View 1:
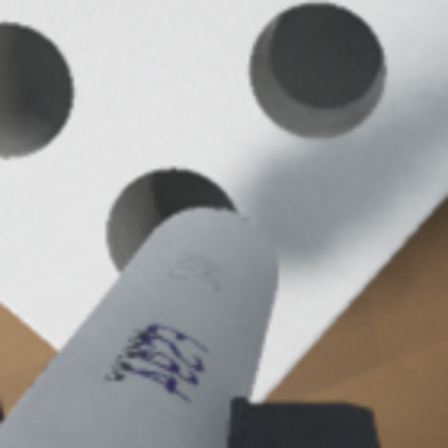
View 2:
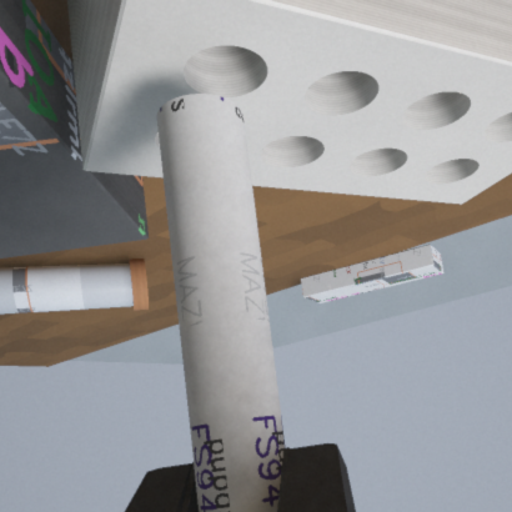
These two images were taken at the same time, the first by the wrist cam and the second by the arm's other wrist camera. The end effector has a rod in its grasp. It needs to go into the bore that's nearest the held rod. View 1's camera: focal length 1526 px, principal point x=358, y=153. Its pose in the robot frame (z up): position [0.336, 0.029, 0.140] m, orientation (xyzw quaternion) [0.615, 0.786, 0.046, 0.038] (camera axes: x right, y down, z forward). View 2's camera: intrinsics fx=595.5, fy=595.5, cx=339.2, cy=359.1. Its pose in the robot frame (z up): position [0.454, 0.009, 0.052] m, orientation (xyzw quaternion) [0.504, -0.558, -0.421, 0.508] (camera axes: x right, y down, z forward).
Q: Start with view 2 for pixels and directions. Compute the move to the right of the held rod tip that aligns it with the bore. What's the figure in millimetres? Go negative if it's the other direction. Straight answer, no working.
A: 4.8
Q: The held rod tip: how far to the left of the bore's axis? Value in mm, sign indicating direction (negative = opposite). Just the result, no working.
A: 4.8
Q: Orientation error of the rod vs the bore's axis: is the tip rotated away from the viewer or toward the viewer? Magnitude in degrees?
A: 0°
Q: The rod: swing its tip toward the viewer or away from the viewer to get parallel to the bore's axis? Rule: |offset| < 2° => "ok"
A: ok
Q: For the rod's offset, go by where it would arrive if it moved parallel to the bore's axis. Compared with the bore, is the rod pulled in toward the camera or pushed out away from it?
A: Pulled in
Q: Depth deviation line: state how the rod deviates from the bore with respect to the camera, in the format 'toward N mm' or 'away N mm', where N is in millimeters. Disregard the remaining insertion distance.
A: toward 1.0 mm
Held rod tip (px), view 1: x=207, y=277
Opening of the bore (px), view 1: x=173, y=234
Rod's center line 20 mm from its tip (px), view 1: x=184, y=326
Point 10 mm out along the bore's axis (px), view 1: x=160, y=253
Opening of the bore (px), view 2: x=226, y=73
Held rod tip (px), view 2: x=200, y=118
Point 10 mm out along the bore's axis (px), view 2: x=233, y=131
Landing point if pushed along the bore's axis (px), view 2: x=195, y=70
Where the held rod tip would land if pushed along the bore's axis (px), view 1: x=216, y=261
